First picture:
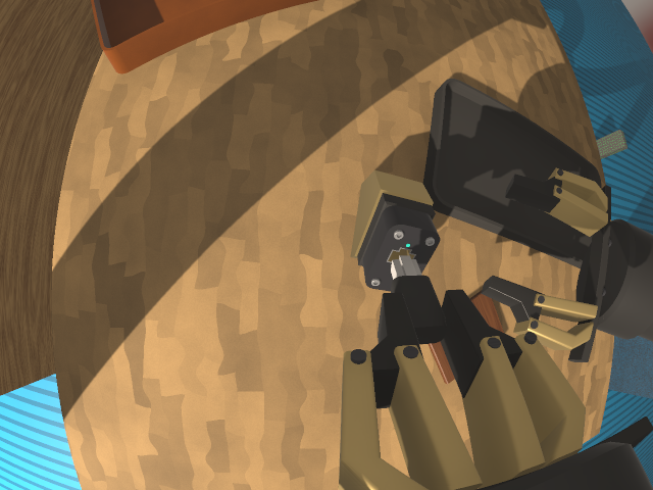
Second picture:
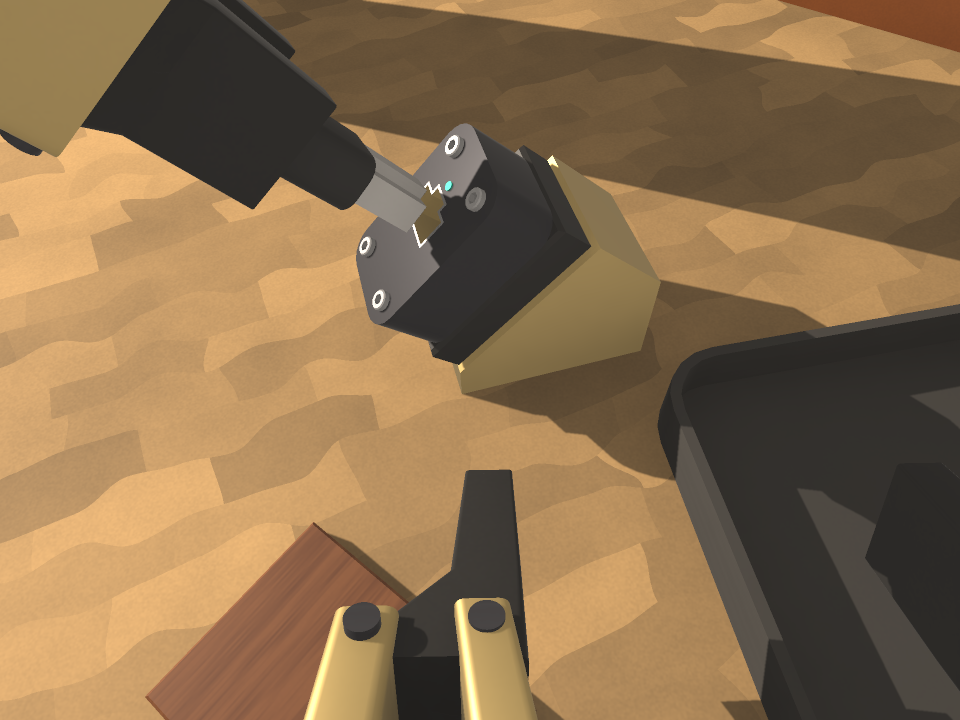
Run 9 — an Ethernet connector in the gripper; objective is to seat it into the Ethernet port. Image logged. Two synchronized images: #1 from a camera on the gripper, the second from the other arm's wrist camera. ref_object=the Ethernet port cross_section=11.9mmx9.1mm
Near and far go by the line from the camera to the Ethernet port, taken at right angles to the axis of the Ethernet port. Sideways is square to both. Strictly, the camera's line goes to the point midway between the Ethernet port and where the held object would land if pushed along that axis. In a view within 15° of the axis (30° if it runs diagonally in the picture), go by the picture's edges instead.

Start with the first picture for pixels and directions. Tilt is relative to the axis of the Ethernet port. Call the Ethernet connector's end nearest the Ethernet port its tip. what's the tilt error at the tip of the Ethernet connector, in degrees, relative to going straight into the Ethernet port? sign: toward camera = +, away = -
-4°

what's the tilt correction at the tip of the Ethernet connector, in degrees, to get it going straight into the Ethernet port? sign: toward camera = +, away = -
+4°

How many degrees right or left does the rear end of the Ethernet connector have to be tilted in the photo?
2° left.

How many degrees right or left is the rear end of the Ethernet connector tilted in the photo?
2° right.

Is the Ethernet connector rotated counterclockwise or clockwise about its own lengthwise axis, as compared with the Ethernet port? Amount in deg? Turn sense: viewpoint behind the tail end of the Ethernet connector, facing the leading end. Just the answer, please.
counterclockwise, 14°
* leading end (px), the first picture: [403, 264]
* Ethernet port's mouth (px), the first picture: [401, 258]
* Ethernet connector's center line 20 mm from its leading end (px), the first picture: [412, 292]
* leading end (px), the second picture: [407, 206]
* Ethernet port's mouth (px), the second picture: [424, 214]
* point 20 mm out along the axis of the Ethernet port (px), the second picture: [344, 176]
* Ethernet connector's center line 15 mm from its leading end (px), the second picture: [349, 171]
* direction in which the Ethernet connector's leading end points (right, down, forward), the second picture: [0.66, 0.28, 0.70]
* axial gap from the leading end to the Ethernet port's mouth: 5 mm
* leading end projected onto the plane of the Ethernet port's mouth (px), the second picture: [424, 214]
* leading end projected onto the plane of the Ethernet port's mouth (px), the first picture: [401, 258]
